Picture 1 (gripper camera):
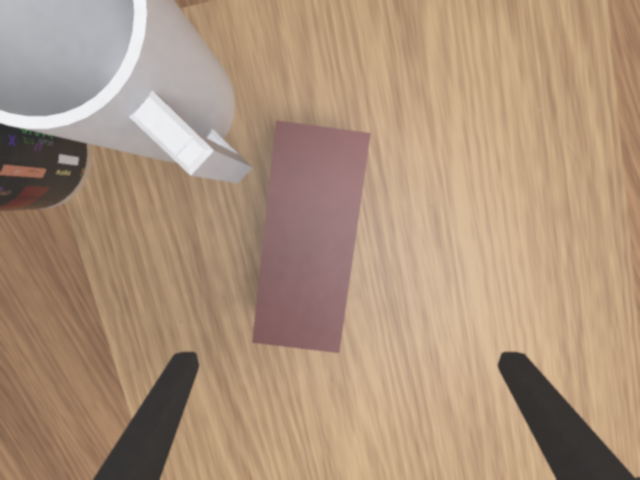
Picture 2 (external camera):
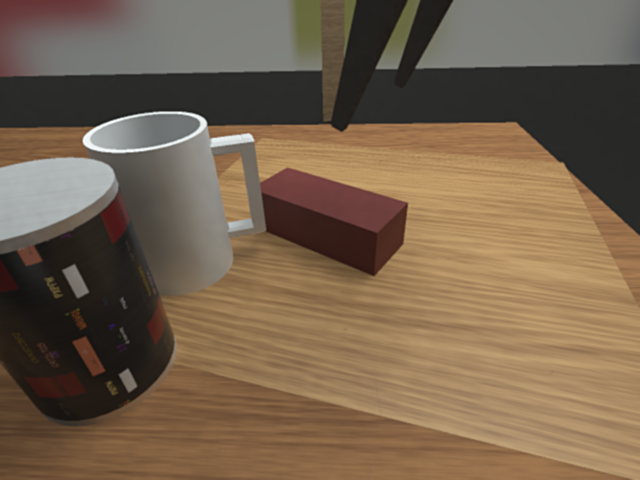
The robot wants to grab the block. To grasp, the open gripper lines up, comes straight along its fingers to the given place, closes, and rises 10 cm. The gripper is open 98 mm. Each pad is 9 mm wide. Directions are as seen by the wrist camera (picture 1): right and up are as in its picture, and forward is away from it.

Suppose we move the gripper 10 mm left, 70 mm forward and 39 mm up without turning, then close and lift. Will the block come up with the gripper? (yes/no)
yes

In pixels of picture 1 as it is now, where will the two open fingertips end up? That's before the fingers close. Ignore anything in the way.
[226, 239] and [410, 239]

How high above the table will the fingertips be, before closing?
32 mm
